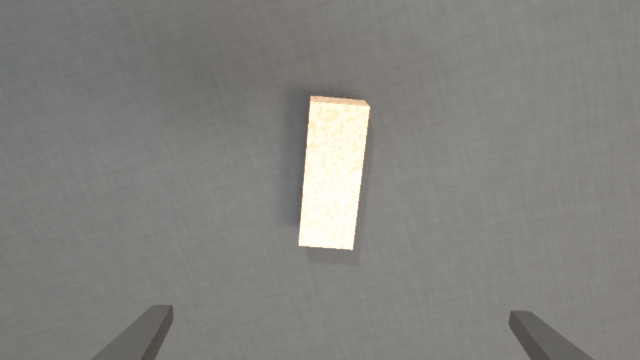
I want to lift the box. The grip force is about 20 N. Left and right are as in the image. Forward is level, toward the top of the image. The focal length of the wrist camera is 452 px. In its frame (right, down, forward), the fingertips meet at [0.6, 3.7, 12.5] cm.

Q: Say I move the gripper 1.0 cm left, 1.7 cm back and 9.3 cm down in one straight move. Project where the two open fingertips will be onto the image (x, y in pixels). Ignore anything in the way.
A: [213, 230] and [405, 233]

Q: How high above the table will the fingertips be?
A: 5.8 cm

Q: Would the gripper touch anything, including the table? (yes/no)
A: no

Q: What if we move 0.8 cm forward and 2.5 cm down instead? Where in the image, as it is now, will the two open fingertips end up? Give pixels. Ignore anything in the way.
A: [193, 245] and [480, 251]

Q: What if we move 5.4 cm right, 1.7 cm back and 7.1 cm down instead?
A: [348, 249] and [558, 253]

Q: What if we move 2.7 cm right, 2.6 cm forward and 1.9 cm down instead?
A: [274, 199] and [582, 206]
